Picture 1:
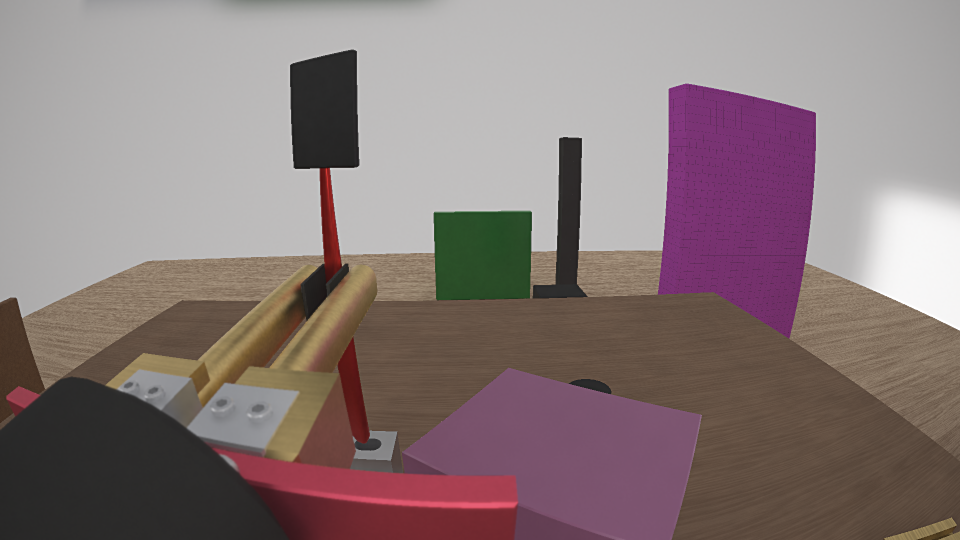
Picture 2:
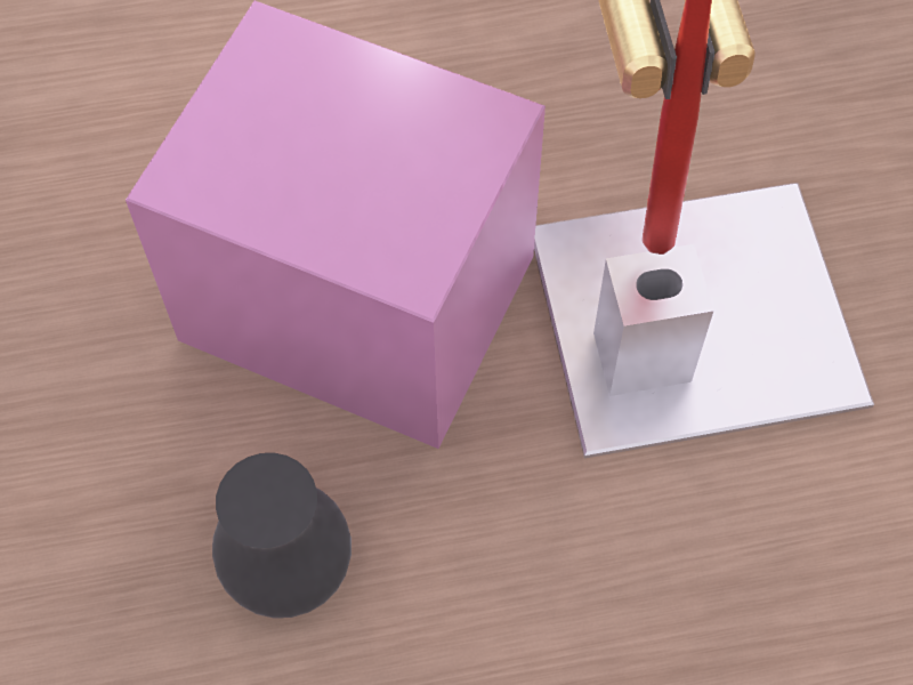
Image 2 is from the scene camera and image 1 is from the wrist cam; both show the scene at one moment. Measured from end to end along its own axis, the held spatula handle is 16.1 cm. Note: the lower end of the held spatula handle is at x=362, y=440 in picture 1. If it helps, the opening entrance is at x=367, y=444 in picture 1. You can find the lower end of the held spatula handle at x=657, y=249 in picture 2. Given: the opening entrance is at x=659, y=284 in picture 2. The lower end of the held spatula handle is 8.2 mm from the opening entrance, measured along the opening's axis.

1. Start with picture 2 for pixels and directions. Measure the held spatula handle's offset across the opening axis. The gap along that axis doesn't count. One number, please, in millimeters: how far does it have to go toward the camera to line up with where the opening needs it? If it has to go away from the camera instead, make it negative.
+6.5 mm

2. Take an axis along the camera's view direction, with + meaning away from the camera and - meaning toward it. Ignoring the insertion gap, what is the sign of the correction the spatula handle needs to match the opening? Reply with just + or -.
-

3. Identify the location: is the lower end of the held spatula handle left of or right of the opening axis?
left

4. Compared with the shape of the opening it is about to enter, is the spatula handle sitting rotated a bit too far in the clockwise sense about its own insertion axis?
Yes

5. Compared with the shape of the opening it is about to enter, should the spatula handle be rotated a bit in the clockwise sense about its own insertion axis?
No

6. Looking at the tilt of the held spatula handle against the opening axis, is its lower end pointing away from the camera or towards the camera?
towards

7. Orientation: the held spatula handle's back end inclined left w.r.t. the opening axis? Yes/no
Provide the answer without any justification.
yes

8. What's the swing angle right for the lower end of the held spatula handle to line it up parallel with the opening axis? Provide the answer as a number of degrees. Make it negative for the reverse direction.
-2

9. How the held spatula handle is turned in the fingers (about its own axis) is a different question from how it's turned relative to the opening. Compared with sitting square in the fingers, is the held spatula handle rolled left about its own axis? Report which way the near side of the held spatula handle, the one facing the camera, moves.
yes
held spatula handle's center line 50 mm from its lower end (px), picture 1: x=344, y=348
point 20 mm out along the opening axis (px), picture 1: x=361, y=411
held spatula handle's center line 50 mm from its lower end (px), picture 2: x=675, y=139
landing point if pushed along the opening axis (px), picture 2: x=654, y=263
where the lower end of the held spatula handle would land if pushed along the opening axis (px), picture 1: x=364, y=453

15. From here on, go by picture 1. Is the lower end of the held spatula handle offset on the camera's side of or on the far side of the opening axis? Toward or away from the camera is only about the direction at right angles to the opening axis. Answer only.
camera's side
